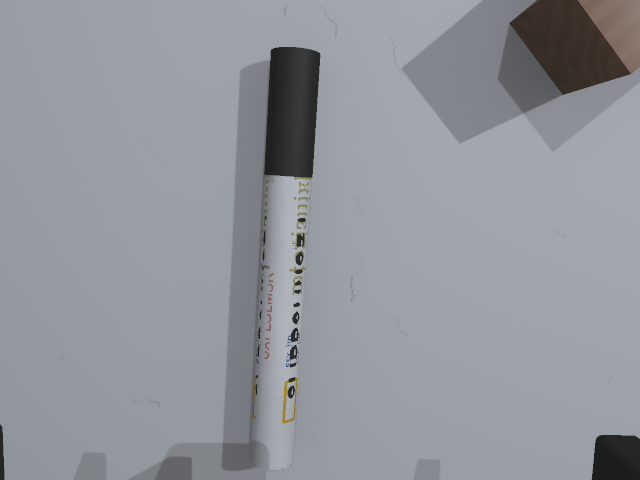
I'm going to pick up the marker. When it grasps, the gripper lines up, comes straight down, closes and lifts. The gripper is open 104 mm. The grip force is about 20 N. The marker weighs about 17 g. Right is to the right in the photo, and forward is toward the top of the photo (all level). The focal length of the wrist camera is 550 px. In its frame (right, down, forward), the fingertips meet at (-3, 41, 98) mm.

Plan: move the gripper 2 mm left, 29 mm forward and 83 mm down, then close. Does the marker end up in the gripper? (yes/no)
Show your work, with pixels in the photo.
Open fingertips: (136, 241) and (460, 250)
Their height above the table: 19 mm
Way in: clear.
Between the pads: nothing. They close 2 mm short of it.
Answer: no

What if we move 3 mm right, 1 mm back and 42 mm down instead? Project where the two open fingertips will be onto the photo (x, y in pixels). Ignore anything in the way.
(108, 381) and (517, 390)

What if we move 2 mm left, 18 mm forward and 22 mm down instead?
(47, 330) and (535, 341)
